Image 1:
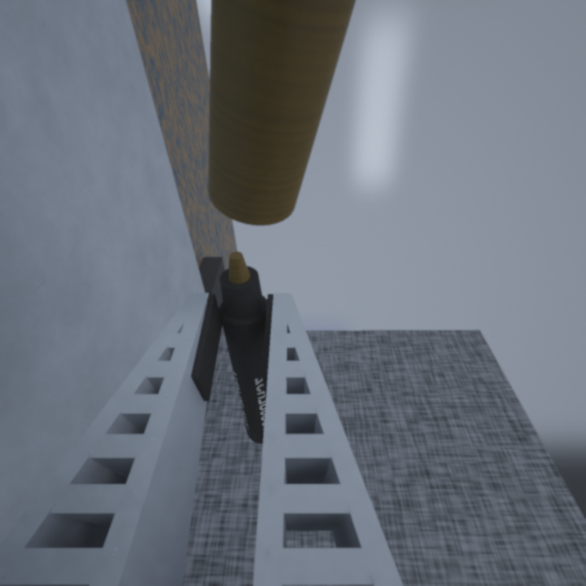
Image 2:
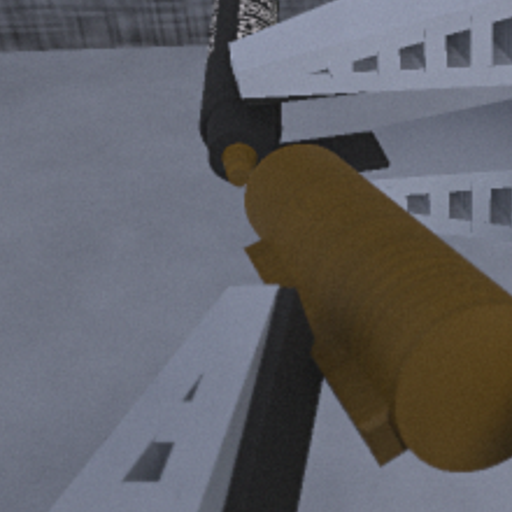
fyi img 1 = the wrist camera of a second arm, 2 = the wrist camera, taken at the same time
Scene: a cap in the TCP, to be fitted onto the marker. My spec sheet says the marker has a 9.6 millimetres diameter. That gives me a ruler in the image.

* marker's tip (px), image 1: (235, 255)
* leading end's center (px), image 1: (253, 195)
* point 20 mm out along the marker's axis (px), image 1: (220, 157)
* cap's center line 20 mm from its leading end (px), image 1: (276, 45)
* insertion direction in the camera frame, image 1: [0.02, 0.75, 0.66]
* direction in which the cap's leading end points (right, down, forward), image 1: [-0.22, 0.56, 0.80]
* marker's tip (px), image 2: (239, 178)
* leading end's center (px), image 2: (301, 198)
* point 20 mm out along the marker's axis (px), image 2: (235, 260)
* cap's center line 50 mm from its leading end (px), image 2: (460, 365)
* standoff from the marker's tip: 16.8 mm
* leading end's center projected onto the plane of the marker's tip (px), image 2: (297, 134)
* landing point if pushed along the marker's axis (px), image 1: (261, 280)
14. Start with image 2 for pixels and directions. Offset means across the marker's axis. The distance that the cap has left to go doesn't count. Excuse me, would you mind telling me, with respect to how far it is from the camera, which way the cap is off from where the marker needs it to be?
Too near the camera
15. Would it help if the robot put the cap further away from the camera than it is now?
Yes
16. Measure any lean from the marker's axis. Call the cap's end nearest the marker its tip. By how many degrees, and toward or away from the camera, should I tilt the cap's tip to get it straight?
15 degrees, toward the camera.
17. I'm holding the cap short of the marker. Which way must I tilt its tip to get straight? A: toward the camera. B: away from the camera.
A
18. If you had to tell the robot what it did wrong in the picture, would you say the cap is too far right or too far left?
I'd say it's too far right.
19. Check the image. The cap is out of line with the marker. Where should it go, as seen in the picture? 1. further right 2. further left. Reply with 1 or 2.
2
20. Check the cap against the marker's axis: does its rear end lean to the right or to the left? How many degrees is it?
right, 12 degrees
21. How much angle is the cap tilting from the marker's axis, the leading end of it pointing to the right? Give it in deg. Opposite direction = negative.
-12
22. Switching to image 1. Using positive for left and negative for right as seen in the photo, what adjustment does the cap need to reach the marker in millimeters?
+4.4 mm
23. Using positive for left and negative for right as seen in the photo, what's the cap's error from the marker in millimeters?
-4.4 mm
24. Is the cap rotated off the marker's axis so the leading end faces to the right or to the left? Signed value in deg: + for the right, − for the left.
-11
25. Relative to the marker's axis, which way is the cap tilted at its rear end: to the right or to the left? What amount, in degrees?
right, 11 degrees
